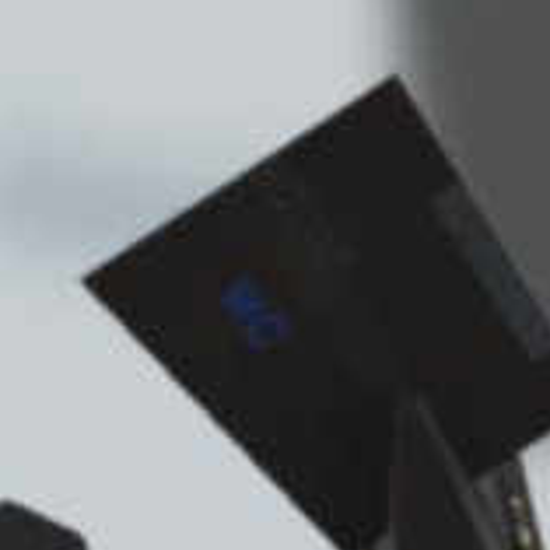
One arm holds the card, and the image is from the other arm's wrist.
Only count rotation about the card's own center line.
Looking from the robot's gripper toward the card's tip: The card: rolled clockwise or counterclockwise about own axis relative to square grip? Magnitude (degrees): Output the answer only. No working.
15.5° clockwise
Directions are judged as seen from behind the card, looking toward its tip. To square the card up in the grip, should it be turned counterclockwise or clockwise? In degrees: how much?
15.5° counterclockwise
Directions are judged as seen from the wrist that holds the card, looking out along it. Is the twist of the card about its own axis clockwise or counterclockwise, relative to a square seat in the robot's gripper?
Clockwise
